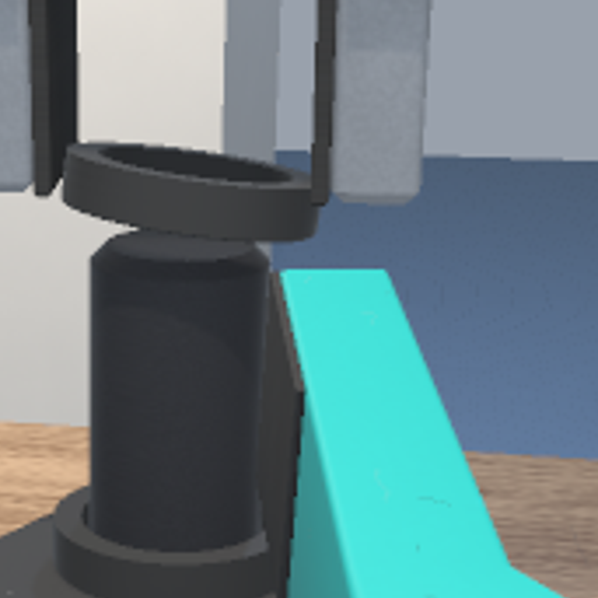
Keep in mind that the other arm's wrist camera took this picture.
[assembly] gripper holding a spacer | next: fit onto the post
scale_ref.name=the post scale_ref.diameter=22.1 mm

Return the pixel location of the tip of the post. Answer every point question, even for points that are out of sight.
(179, 243)
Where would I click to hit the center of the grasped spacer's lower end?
(187, 216)
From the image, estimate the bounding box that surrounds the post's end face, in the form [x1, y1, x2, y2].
[106, 227, 253, 261]
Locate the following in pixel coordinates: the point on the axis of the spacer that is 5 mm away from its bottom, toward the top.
(193, 175)
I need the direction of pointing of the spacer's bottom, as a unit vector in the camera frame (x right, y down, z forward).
[-0.13, 0.96, 0.26]
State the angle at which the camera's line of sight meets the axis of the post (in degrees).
76.7
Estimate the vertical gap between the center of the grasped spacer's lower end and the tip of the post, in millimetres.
3.5
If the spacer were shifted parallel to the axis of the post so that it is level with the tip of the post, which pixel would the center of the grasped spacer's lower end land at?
(187, 244)
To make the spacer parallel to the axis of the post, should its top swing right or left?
left
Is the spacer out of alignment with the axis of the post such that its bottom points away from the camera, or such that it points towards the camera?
towards
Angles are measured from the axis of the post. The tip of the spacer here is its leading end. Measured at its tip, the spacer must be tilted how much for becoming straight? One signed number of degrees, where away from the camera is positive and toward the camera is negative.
+3.8°
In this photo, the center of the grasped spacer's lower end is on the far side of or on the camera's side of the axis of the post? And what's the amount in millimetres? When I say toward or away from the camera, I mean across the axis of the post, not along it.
0.2 mm to the camera's side
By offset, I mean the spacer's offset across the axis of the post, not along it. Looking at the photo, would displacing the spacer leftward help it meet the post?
Yes
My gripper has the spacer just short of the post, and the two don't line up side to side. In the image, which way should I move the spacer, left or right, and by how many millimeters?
Left, 0.9 mm
